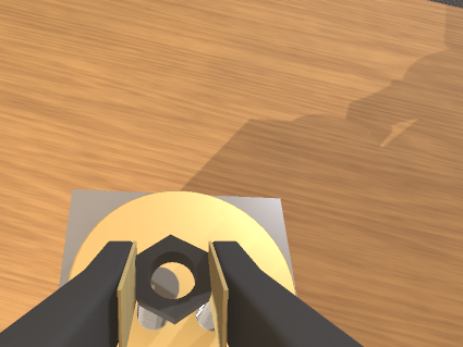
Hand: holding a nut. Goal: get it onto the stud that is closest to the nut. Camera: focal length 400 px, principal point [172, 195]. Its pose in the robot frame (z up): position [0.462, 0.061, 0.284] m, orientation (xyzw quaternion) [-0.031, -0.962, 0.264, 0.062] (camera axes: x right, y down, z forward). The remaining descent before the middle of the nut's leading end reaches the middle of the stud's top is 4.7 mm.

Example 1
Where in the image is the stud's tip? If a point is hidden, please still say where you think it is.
[159, 285]

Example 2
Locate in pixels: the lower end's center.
[172, 283]

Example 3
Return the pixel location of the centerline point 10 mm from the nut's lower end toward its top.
[172, 274]

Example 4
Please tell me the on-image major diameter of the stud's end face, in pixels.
39

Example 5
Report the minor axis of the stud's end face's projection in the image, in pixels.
38

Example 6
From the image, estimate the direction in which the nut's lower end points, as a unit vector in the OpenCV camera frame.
[0.00, 0.43, 0.90]

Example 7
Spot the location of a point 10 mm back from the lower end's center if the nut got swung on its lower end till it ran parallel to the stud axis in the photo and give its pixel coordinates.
[176, 271]

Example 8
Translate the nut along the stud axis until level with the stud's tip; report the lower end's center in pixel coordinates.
[171, 289]

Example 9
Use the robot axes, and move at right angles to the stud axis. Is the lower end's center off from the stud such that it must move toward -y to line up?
Yes

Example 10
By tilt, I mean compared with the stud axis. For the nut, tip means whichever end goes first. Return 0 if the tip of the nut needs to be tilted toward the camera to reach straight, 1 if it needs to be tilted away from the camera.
0

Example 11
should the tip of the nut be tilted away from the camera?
no

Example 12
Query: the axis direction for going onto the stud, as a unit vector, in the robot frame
[0.00, 0.00, -1.00]

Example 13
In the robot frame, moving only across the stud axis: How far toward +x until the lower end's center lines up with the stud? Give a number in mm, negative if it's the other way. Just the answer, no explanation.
3.1

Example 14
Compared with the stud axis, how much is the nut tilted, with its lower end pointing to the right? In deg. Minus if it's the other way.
4
